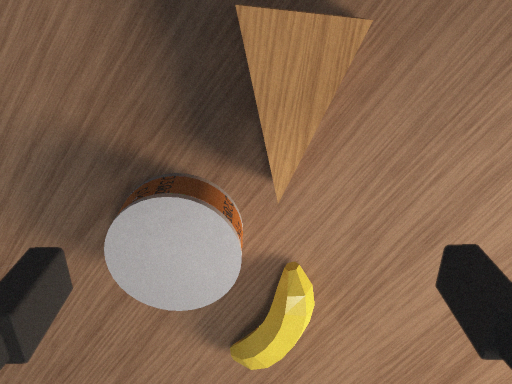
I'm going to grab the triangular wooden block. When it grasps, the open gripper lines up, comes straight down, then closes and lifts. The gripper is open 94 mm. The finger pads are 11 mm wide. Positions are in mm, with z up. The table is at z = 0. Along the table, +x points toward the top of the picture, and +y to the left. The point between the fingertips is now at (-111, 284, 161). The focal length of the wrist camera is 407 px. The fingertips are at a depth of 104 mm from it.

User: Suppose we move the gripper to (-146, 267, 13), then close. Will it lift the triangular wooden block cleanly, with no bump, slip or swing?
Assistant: Yes.
